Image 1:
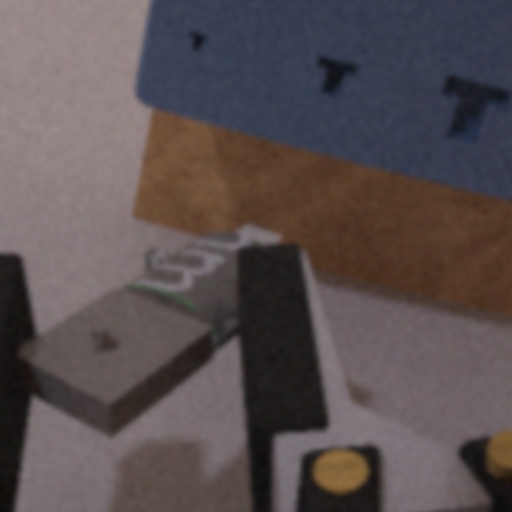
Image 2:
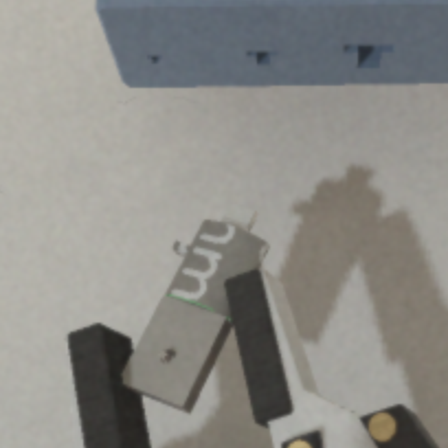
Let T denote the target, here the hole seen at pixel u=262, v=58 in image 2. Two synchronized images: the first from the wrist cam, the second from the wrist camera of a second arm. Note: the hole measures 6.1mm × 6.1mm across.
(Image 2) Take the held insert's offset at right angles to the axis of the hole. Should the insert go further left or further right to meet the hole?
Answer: right

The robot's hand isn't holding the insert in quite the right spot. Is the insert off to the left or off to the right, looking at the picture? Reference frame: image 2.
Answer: It's off to the left.

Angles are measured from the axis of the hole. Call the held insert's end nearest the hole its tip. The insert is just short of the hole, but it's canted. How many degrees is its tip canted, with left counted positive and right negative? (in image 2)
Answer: -24°

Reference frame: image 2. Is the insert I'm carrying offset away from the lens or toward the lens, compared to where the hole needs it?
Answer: It's offset away from the lens.
